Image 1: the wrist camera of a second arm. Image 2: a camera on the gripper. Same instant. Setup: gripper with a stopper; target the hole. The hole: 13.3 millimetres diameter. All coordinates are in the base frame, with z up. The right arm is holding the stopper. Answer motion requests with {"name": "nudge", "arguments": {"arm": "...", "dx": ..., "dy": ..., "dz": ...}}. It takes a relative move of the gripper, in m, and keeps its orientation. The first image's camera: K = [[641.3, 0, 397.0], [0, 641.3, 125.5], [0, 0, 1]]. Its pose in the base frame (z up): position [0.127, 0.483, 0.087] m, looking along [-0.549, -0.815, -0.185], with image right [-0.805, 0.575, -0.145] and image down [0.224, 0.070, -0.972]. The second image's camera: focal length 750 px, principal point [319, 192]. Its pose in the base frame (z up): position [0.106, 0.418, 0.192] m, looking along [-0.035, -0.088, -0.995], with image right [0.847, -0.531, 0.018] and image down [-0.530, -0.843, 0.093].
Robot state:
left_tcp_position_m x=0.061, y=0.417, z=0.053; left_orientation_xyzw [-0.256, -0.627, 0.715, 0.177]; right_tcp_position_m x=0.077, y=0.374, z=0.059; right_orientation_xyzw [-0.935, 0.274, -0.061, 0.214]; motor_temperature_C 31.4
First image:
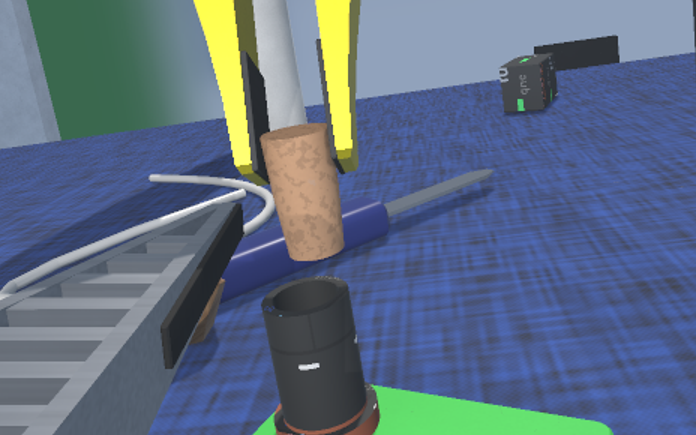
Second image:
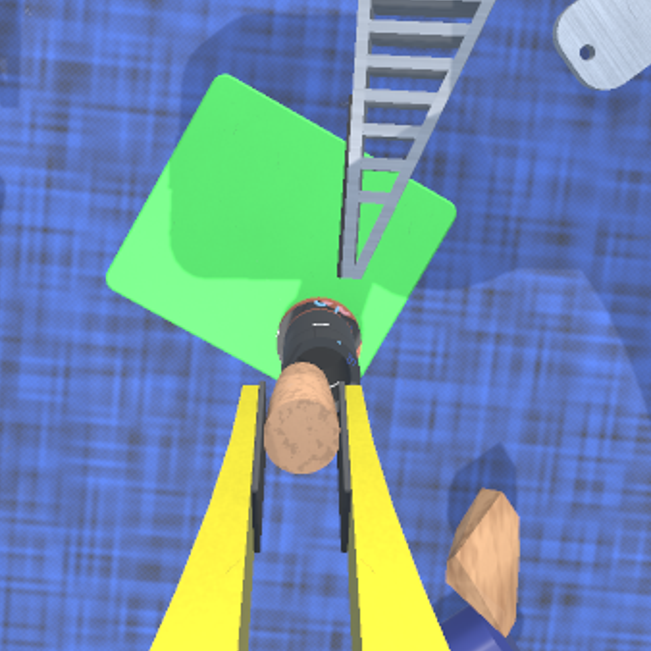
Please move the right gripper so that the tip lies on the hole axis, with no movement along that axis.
{"name": "nudge", "arguments": {"arm": "right", "dx": 0.003, "dy": -0.003, "dz": 0.000}}

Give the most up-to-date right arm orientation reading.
[-0.935, 0.274, -0.061, 0.214]
